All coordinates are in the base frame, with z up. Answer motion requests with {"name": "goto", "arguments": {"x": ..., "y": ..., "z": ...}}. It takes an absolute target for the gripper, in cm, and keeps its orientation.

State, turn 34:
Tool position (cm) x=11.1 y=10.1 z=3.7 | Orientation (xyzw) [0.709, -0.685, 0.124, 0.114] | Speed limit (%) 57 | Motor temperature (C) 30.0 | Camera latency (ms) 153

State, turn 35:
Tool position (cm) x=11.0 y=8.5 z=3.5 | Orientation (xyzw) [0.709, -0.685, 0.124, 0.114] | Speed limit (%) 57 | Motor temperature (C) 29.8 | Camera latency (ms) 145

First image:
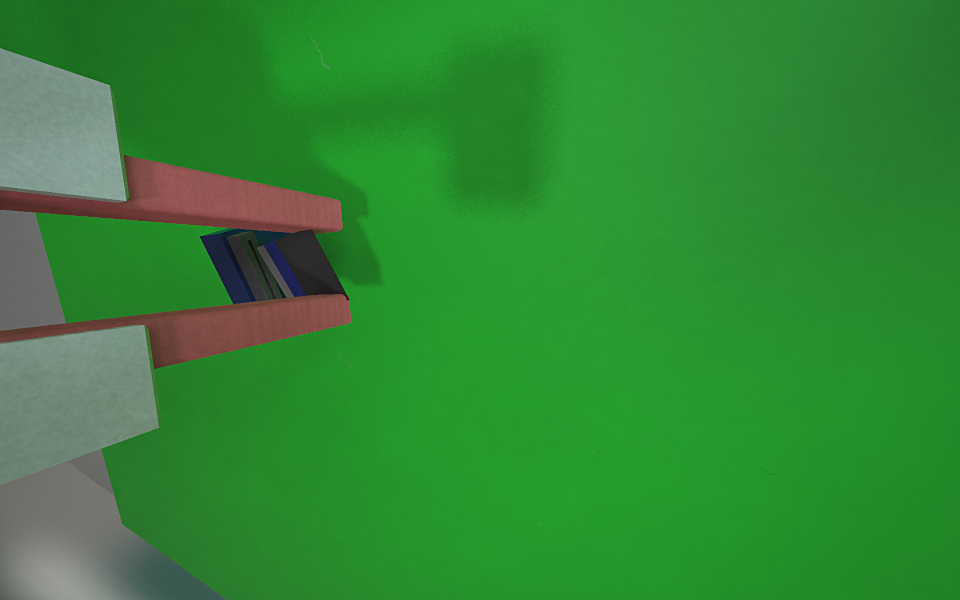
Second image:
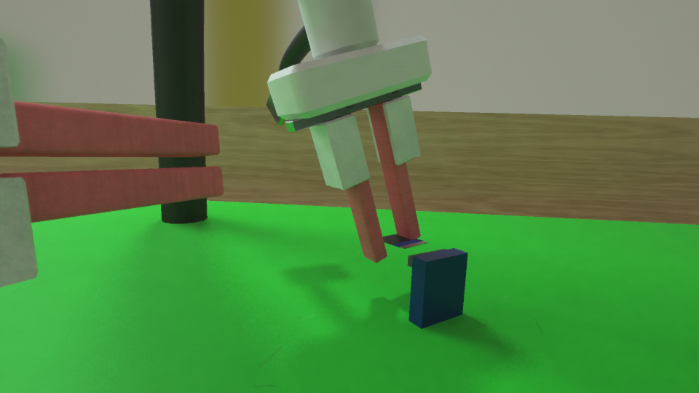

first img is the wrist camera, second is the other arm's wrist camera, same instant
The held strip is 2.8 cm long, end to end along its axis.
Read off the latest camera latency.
145 ms
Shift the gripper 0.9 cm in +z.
{"name": "goto", "arguments": {"x": 11.0, "y": 8.5, "z": 4.4}}
